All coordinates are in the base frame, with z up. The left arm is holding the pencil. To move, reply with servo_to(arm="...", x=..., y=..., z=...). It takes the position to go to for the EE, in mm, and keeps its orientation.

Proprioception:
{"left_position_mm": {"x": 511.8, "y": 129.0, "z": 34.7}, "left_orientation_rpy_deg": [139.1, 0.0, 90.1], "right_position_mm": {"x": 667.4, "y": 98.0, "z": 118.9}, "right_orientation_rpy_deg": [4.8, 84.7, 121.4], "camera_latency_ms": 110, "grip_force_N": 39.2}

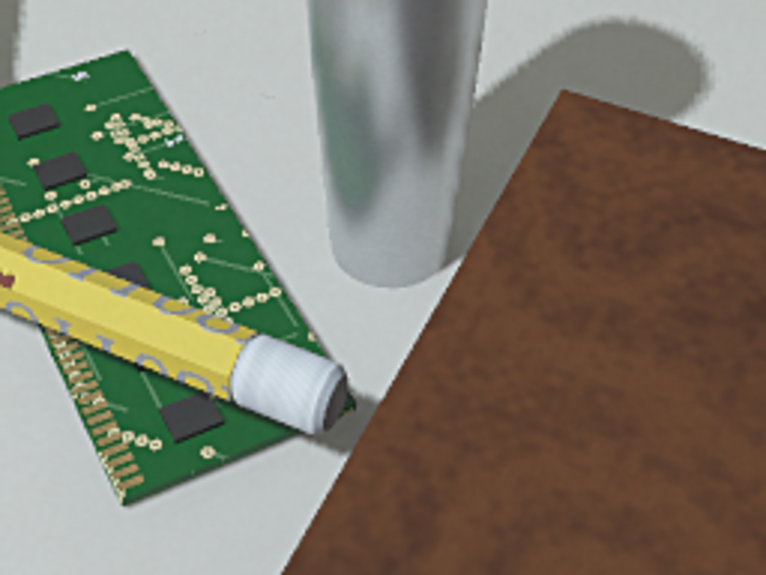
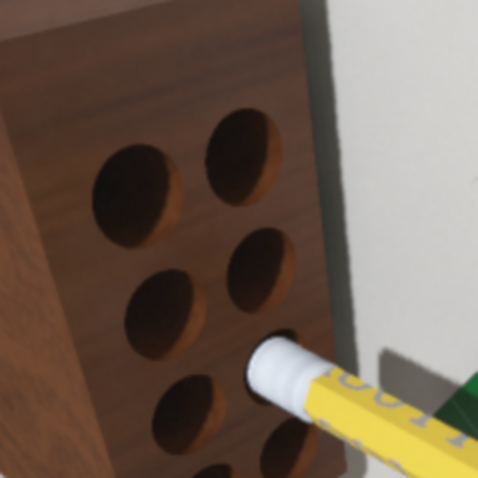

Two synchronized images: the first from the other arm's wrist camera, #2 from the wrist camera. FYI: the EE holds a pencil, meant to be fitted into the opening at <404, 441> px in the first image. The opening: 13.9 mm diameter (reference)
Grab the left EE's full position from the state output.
{"x": 511.8, "y": 129.0, "z": 34.7}
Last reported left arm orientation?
[139.1, 0.0, 90.1]
